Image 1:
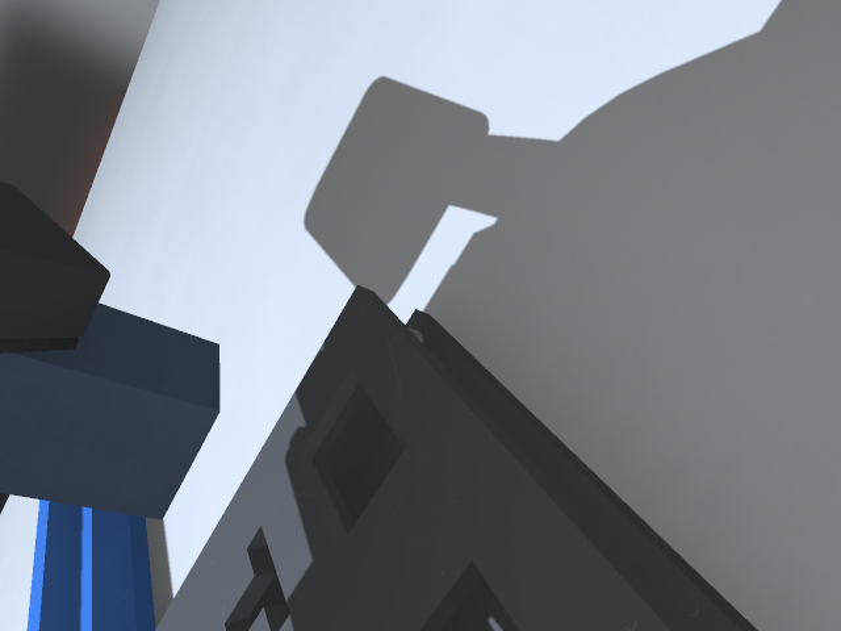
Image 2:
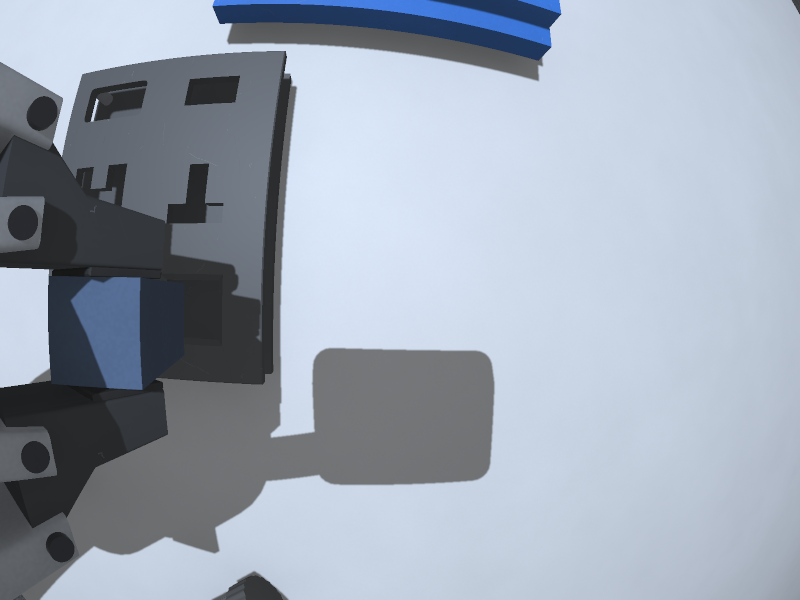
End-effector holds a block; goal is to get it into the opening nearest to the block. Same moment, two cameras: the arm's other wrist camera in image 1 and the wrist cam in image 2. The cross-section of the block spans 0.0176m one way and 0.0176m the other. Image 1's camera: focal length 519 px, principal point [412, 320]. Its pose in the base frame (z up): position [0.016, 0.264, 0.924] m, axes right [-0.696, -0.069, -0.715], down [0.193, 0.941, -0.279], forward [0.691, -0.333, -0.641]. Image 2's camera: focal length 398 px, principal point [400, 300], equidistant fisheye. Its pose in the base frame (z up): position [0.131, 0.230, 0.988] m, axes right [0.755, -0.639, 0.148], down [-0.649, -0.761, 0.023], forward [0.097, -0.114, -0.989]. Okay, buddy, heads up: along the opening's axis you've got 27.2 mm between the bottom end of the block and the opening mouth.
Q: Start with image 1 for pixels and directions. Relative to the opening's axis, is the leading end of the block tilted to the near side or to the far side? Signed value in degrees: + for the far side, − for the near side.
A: -10
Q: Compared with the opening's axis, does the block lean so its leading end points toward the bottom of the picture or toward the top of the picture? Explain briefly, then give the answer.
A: Leading end at [193, 425]
20 mm back along its center line: [26, 382]
If it were straight, that would be at [20, 399]
The difference has a component of 18.5 px toward the top of the picture
At about 8.91 px/mm, that's 18.5 / 8.91 = 2.1 mm
Its rear end leans asin(2.1 / 20) = 6° that way, so its leading end points toward the bottom of the picture
Answer: Down
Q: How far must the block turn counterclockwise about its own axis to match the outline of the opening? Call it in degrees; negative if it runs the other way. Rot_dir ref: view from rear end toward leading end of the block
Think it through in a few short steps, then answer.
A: Across its leading end, its midline runs from [167, 474] to [220, 374]
Matched to the opening, that would run from [167, 474] to [220, 374]
So it's rolled about 0°
Answer: 0
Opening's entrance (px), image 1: [345, 453]
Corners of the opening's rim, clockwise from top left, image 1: [351, 380], [396, 447], [339, 534], [303, 458]
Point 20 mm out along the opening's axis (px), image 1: [238, 438]
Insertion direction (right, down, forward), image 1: [0.71, 0.28, 0.64]
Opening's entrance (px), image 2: [189, 309]
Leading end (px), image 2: [151, 318]
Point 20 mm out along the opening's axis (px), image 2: [162, 313]
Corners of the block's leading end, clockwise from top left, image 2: [120, 282], [184, 283], [184, 355], [120, 352]
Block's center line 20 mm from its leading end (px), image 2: [125, 324]
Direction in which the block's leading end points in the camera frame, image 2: [-0.34, -0.01, 0.94]
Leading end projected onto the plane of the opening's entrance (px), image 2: [189, 312]
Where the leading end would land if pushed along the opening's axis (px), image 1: [348, 449]
